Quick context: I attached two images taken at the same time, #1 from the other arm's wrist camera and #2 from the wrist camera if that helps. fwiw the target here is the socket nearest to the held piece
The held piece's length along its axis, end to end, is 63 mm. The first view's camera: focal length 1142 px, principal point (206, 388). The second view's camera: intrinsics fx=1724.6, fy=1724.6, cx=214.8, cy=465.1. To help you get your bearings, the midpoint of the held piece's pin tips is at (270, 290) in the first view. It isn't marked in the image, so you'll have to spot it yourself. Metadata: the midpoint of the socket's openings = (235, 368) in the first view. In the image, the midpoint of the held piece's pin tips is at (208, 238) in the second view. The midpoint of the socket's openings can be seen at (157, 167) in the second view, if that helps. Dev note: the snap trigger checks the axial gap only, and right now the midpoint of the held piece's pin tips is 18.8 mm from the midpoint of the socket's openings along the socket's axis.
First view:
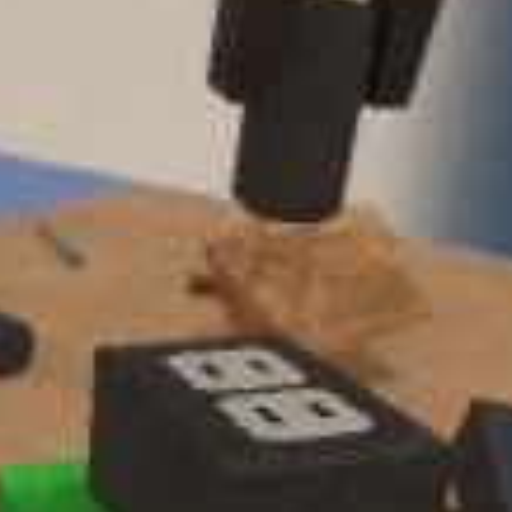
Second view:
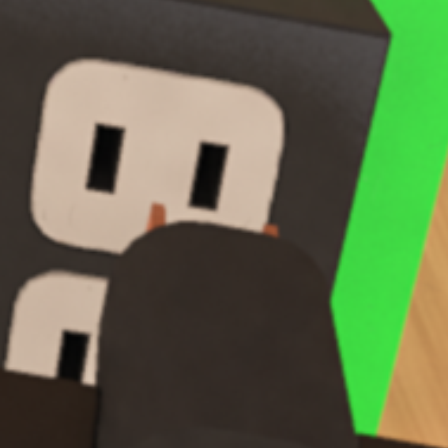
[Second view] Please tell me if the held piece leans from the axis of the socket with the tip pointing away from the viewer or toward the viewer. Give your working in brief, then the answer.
If it were straight, the held piece would be seen about 19° from end-on
It's seen about 24° from end-on
Its rear end leans 24 - 19 = 5° away from the viewer, so its tip points toward the viewer
Answer: toward
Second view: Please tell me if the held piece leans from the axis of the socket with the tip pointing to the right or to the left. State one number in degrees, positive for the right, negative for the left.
2
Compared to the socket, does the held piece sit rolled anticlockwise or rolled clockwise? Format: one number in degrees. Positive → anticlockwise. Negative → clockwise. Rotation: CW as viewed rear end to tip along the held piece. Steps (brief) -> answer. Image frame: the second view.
Across its tip, its midline runs from (146, 226) to (269, 250)
Matched to the socket, that would run from (146, 228) to (270, 248)
So it's rolled about 2° clockwise
Answer: -2
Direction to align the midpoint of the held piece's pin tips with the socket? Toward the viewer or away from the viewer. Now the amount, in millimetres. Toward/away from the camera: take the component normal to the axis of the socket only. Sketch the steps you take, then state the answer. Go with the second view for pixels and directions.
The second view: tip at (208, 238), socket at (157, 167)
The first view: tip at (270, 290), socket at (235, 368)
Let g be the gap along the axis, d the offset away from the second view's camera, and s the offset to the right in the second view
s ≈ 5.2 mm
In the second view it looks 8.1 mm out along the axis: 0.28 g + 0.96 d - 0.04 s = 8.1
In the first view it looks 18.1 mm out along the axis: 0.94 g - 0.24 d + 0.24 s = 18.1
Solving: g = 18.7 mm, d = 3.2 mm
Answer: 3.2 mm toward
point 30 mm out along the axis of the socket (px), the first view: (249, 239)
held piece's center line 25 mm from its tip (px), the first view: (288, 181)
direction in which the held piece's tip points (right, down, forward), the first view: [-0.14, 0.89, 0.44]
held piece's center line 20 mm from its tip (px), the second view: (213, 319)
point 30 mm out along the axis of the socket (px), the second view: (161, 249)
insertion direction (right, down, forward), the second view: [-0.05, -0.44, 0.90]
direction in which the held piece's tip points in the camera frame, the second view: [-0.03, -0.53, 0.85]
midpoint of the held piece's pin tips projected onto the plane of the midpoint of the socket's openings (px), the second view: (201, 188)
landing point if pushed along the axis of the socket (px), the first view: (261, 368)
